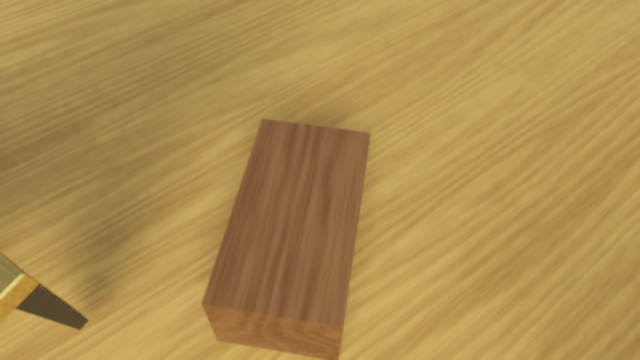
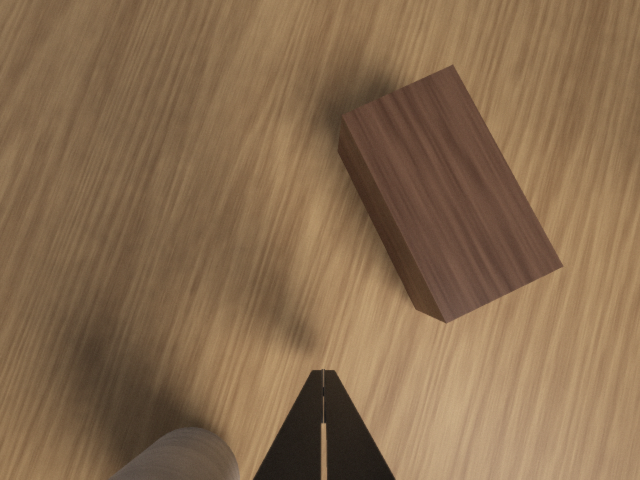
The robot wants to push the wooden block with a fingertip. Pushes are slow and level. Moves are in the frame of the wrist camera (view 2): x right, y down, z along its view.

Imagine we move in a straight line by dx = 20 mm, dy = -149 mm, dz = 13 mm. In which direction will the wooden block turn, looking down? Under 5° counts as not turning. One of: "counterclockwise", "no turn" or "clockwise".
clockwise

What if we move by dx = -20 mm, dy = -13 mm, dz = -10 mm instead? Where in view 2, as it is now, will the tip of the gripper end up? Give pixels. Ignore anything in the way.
(279, 355)

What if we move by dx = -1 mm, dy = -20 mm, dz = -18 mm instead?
(321, 348)
